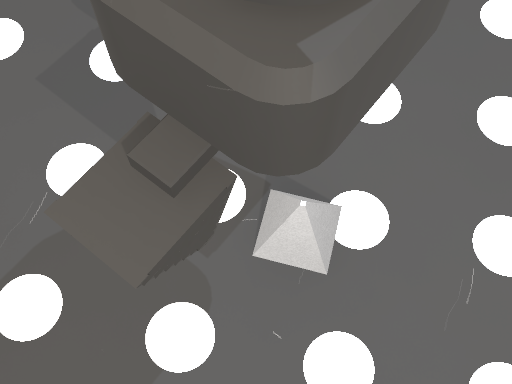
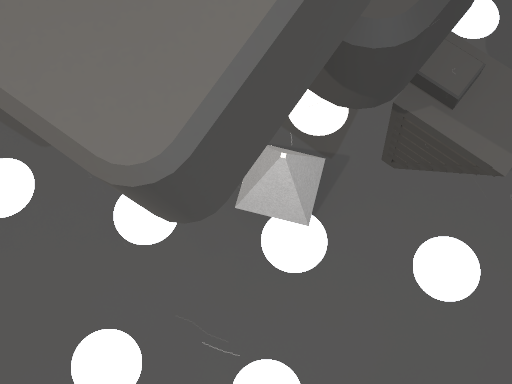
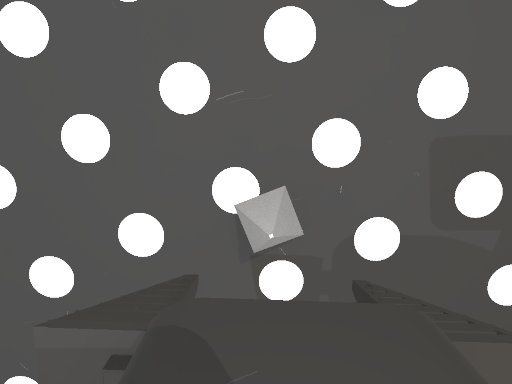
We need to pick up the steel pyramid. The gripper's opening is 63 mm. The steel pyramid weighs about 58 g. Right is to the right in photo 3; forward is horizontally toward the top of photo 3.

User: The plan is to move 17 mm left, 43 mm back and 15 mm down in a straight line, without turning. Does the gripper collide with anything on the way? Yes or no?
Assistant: No
